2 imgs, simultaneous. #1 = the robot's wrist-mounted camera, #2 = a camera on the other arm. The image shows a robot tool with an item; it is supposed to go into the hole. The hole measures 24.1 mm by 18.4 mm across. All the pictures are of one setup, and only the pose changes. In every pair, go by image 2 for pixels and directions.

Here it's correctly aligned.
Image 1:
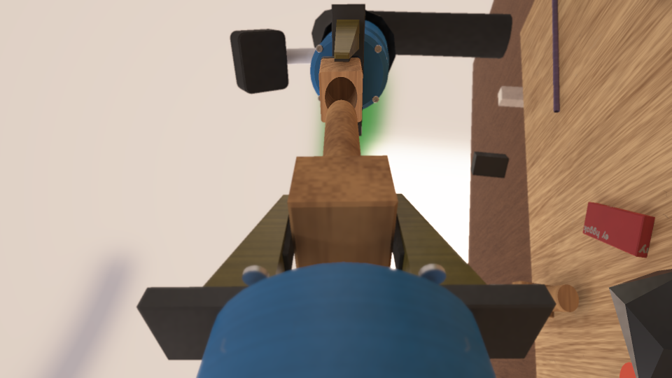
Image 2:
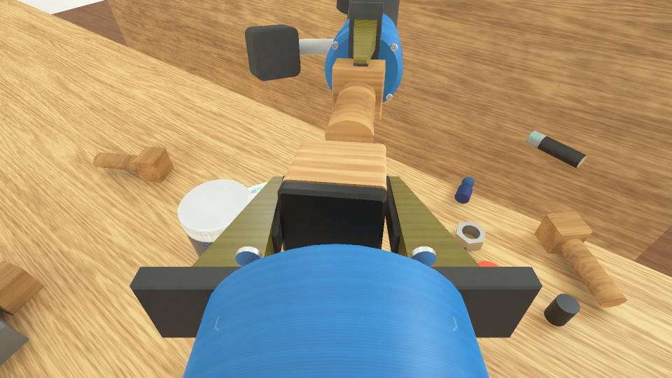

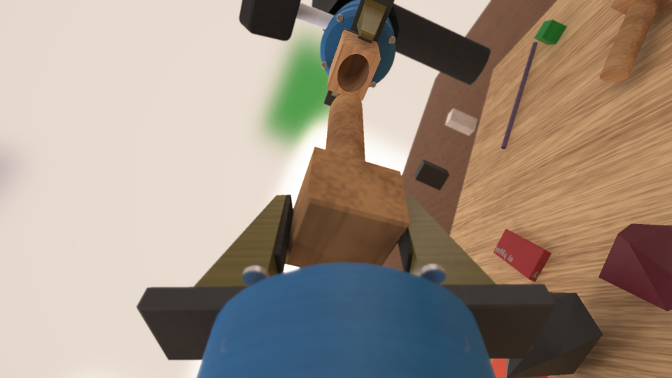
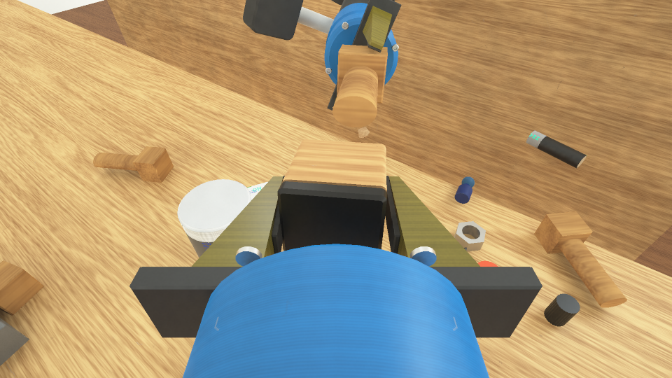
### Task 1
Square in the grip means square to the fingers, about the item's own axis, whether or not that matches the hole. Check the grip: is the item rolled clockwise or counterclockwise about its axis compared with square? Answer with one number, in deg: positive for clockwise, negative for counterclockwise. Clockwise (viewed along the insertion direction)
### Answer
+19
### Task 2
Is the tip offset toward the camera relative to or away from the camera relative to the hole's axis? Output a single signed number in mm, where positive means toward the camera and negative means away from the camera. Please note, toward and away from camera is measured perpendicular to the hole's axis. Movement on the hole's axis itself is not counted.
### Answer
+4
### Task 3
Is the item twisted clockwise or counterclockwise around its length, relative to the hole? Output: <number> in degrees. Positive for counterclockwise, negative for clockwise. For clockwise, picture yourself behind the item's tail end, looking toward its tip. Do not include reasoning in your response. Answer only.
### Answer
+1
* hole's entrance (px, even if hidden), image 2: (342, 171)
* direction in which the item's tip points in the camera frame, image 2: [-0.11, 0.54, -0.83]
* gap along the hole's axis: 50 mm

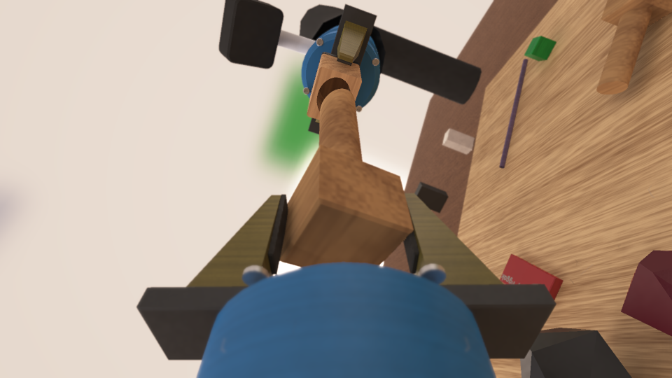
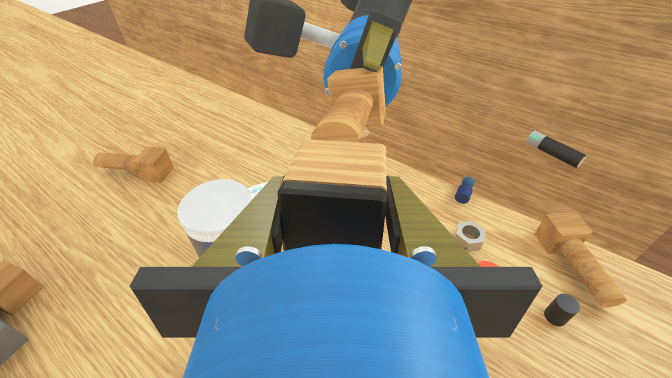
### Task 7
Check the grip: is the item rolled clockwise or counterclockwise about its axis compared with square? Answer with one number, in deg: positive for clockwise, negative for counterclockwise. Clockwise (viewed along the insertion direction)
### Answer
+28
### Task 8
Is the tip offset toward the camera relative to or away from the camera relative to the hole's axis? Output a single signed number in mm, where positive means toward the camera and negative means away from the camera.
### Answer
-2
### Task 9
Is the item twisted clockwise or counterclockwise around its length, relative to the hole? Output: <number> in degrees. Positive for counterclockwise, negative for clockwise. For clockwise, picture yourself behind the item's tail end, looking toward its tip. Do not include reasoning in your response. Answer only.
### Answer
-9
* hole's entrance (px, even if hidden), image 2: (342, 171)
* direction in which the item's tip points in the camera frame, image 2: [-0.20, 0.49, -0.85]
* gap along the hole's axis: 28 mm

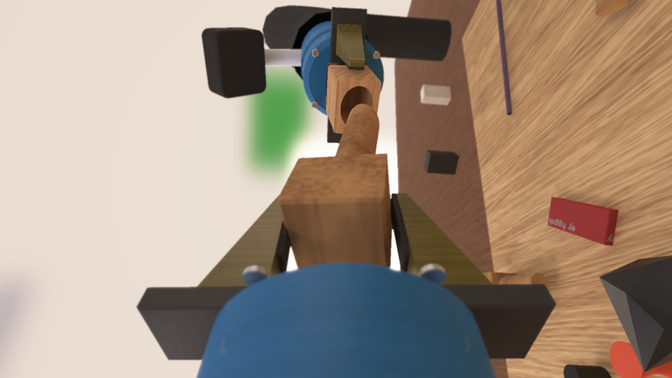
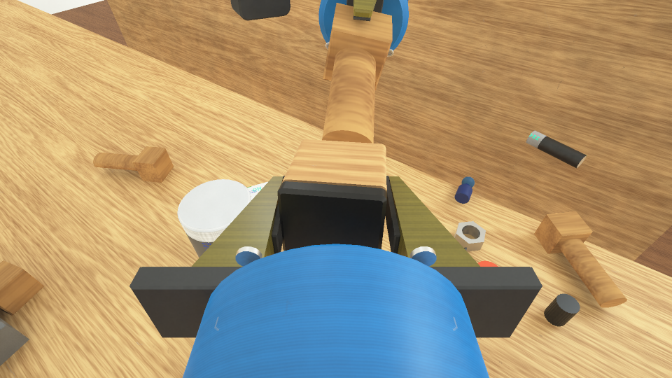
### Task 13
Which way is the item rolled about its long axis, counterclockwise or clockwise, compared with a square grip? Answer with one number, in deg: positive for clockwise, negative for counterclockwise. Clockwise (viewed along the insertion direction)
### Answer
-7
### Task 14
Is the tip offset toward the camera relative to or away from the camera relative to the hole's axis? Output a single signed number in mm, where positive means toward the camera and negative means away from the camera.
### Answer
+1
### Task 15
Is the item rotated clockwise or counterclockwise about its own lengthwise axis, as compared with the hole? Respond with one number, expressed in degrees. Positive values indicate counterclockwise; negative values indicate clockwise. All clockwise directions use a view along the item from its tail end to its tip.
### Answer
+12
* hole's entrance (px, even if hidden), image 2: (342, 171)
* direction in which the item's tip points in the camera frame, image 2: [-0.09, 0.80, -0.60]
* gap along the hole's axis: 20 mm
